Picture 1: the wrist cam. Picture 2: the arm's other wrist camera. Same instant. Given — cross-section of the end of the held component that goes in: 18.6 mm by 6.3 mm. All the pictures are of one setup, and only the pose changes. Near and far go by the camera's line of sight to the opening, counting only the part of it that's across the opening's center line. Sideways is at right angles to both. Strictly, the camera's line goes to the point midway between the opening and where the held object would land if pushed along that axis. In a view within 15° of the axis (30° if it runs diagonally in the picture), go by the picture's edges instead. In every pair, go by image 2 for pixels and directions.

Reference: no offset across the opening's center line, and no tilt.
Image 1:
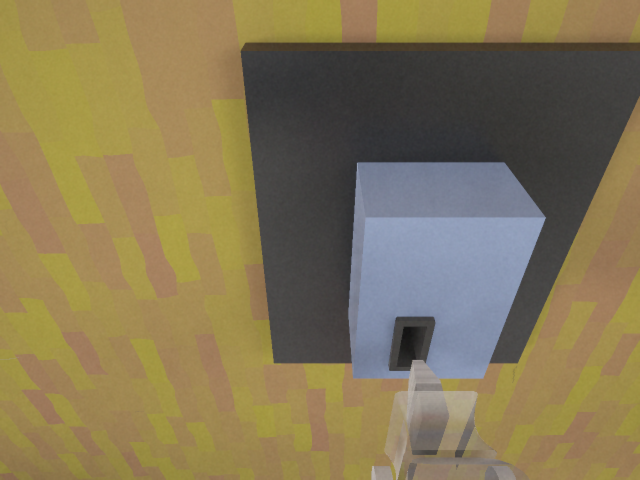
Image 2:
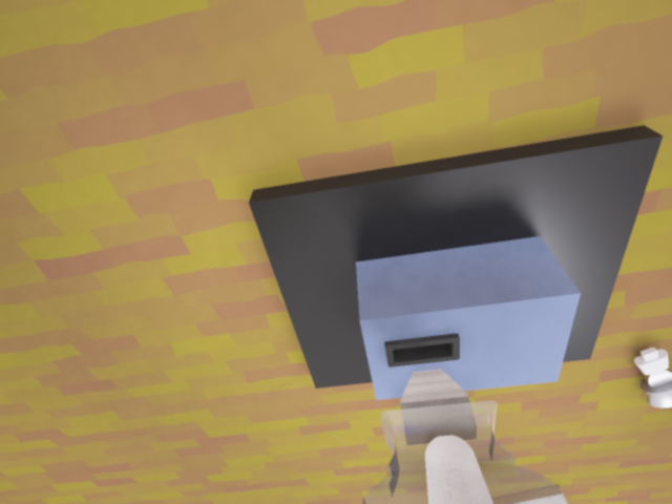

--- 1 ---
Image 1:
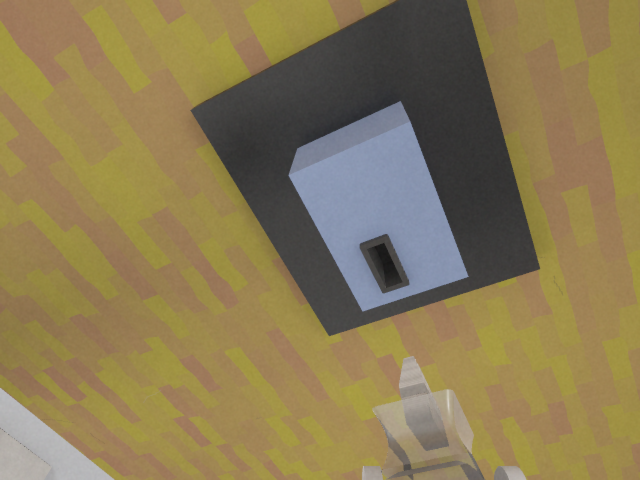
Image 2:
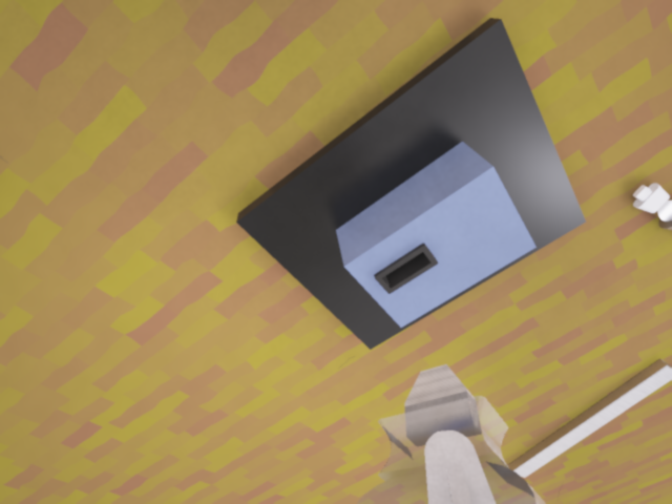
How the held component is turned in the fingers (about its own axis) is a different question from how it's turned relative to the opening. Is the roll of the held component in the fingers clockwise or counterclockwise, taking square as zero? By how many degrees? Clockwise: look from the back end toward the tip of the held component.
24 deg counterclockwise

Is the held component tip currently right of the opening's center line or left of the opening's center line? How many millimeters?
4.2 mm left

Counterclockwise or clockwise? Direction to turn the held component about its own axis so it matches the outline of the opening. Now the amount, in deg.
2 deg counterclockwise

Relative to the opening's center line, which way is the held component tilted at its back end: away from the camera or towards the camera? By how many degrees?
3 deg away
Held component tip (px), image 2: (435, 370)
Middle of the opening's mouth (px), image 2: (406, 270)
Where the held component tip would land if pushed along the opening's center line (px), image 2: (399, 281)
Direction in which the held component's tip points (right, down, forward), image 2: [0.08, -0.65, 0.76]
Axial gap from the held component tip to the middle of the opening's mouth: 44.8 mm

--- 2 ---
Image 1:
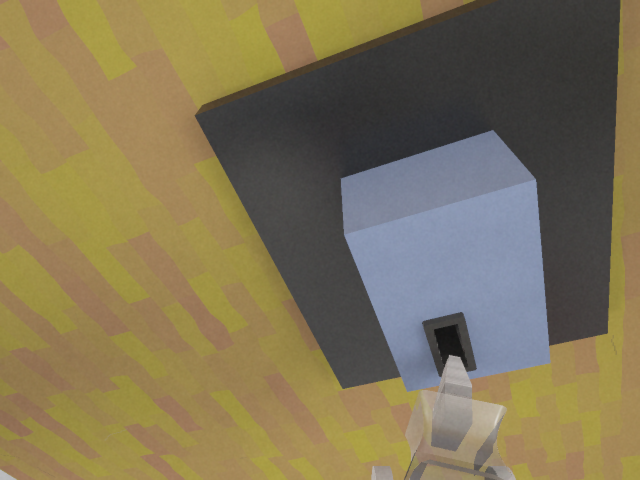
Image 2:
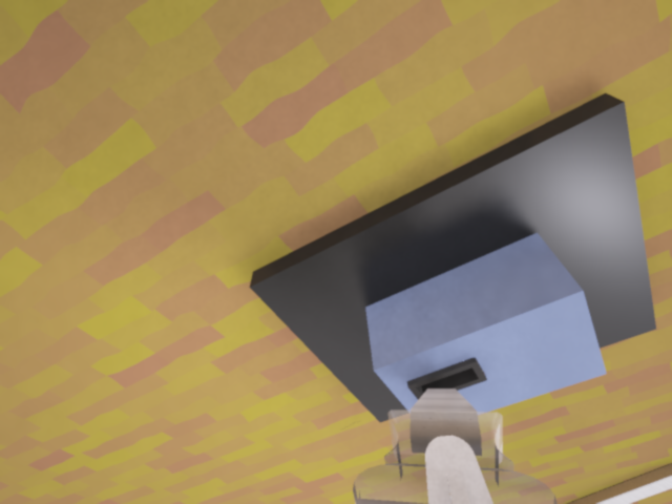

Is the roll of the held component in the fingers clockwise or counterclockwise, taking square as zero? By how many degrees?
1 deg counterclockwise

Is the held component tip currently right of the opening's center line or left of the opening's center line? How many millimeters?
2.5 mm left

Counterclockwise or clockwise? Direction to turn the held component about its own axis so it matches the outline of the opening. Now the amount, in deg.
20 deg counterclockwise

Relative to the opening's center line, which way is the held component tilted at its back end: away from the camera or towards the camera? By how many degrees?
14 deg towards
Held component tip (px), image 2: (441, 392)
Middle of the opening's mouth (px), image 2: (447, 383)
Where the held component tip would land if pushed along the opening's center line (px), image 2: (439, 384)
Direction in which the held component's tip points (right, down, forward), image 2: [0.18, -0.43, 0.89]
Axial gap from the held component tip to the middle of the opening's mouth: 3.1 mm

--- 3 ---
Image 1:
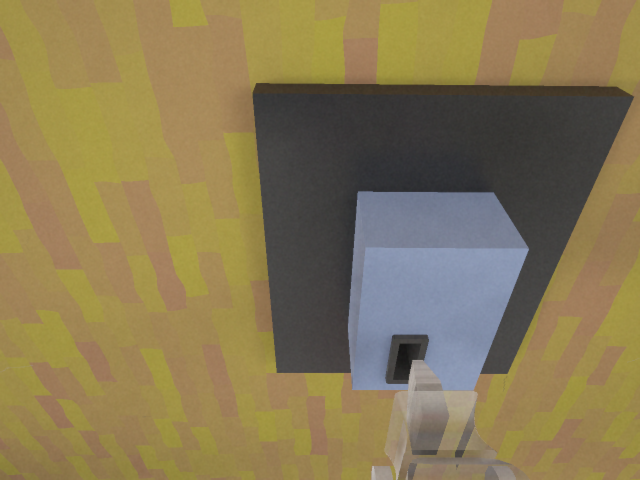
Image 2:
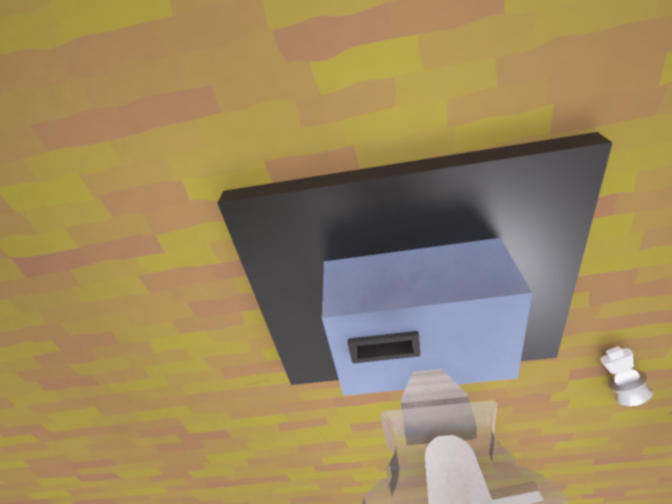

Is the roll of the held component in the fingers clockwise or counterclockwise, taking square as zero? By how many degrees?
0 deg

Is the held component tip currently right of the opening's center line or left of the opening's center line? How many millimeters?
12.1 mm right

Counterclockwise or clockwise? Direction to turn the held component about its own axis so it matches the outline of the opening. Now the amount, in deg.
1 deg clockwise

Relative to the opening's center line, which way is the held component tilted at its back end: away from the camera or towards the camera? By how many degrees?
0 deg
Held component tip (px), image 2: (427, 373)
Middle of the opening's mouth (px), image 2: (384, 349)
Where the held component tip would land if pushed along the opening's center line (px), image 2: (421, 344)
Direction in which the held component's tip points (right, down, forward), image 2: [0.00, -0.61, 0.80]
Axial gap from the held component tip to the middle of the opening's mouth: 11.2 mm

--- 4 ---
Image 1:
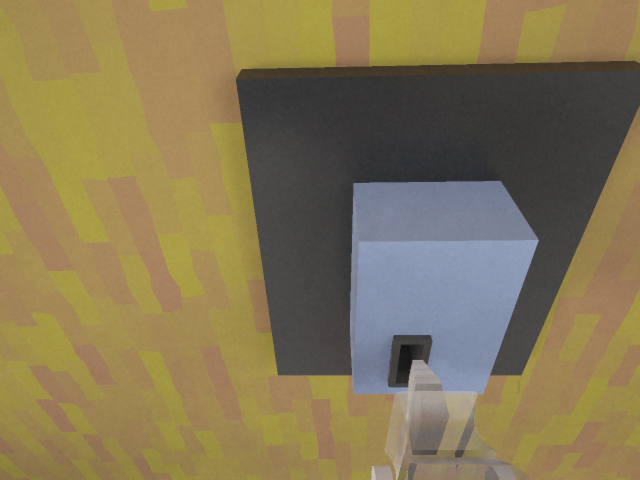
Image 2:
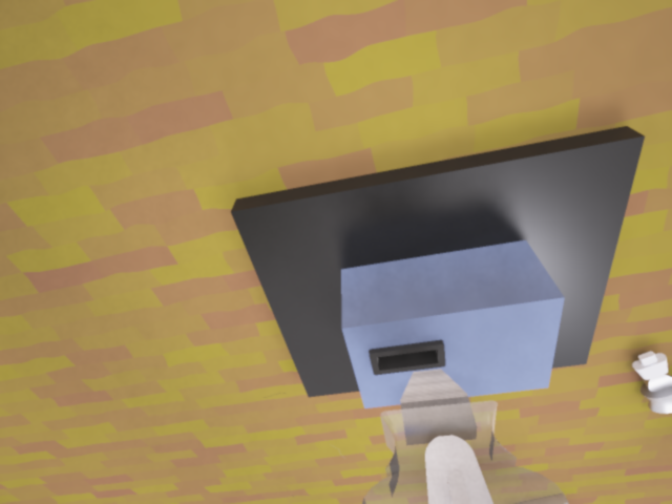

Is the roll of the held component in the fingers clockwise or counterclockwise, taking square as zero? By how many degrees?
0 deg

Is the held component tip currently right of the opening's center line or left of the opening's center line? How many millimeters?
5.1 mm right

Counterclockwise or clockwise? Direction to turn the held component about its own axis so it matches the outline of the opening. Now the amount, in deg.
1 deg counterclockwise

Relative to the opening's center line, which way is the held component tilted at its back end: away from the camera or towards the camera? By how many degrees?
1 deg away
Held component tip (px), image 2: (427, 373)
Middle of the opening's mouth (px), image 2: (407, 360)
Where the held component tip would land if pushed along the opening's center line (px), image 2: (424, 359)
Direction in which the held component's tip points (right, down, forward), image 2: [0.00, -0.61, 0.80]
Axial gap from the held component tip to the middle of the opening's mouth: 5.3 mm

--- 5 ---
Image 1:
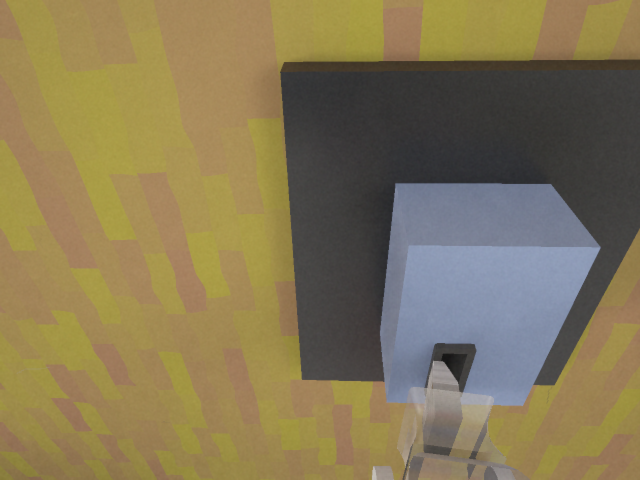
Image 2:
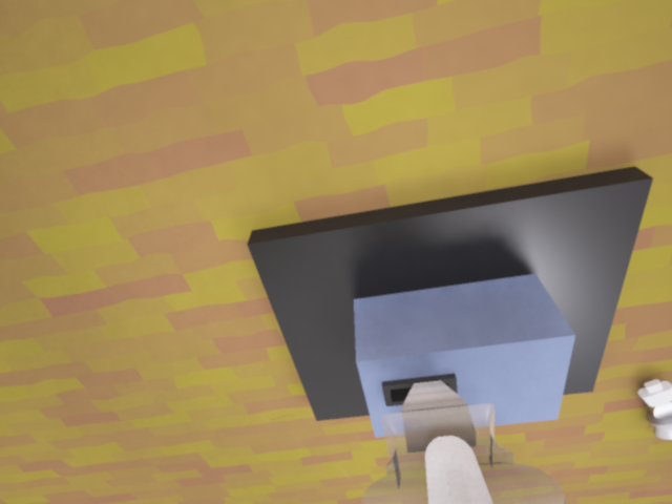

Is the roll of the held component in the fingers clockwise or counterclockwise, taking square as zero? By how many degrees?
0 deg

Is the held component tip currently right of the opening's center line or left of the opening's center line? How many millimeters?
2.7 mm right

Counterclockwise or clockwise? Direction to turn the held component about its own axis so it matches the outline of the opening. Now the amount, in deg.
1 deg counterclockwise

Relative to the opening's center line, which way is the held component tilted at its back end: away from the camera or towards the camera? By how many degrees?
6 deg towards
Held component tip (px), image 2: (427, 385)
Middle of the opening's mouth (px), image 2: (420, 392)
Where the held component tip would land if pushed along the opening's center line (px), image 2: (427, 383)
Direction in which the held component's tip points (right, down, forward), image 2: [0.02, -0.49, 0.87]
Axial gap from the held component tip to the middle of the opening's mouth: 0.6 mm
